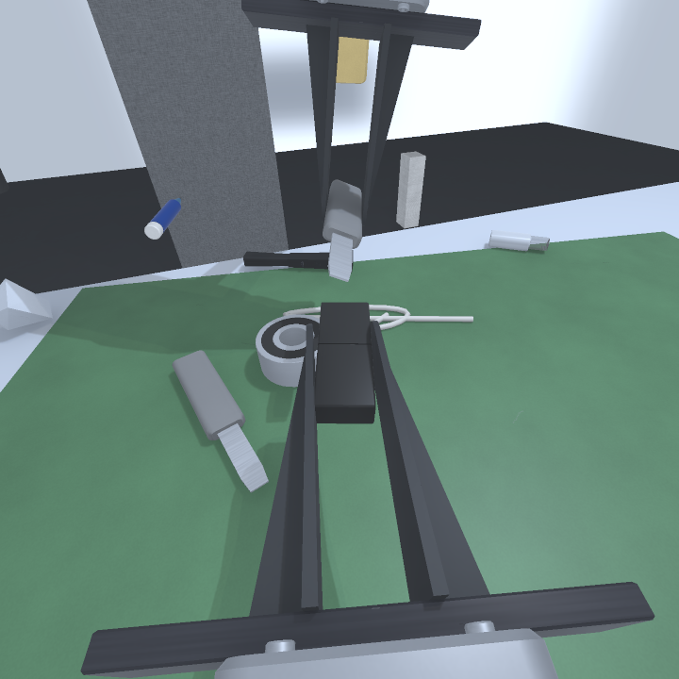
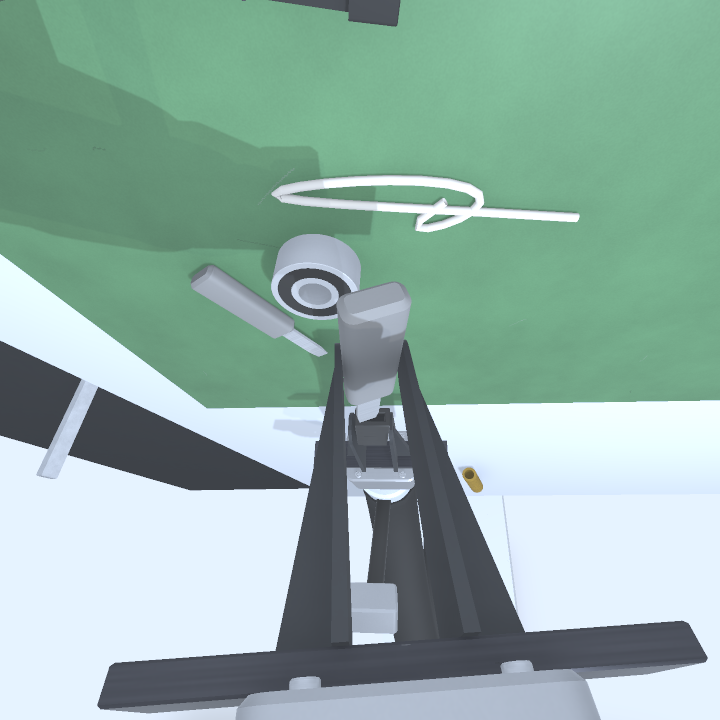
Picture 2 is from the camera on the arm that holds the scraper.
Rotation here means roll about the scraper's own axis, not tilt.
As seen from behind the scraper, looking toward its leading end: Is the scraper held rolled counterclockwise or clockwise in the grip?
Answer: counterclockwise

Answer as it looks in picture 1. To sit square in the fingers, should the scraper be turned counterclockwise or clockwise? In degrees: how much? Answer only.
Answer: counterclockwise, 15.6°

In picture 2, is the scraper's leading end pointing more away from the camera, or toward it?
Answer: away

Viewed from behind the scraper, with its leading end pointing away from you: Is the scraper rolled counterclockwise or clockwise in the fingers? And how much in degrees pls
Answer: counterclockwise, 15.6°

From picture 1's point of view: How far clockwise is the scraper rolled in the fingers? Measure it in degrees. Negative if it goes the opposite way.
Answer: 15.6
